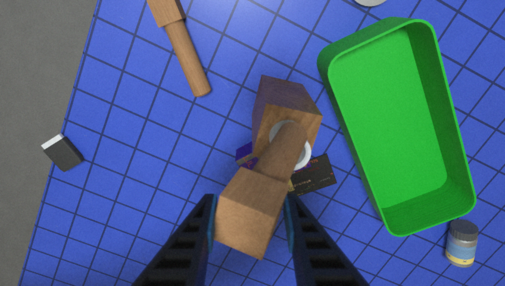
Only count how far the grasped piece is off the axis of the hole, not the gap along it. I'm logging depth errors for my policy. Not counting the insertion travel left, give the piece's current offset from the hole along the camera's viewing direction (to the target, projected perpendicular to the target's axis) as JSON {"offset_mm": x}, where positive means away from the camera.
{"offset_mm": -17}
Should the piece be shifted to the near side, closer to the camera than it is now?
No
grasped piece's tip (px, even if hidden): (293, 134)
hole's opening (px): (291, 153)
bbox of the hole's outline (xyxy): [276, 139, 306, 166]
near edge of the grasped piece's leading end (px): (290, 123)
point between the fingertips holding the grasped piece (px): (250, 203)
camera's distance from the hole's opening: 26.5 cm
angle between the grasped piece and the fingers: 19°
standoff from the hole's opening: 5 mm
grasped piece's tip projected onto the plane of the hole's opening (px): (292, 132)
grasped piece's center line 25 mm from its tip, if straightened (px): (297, 147)
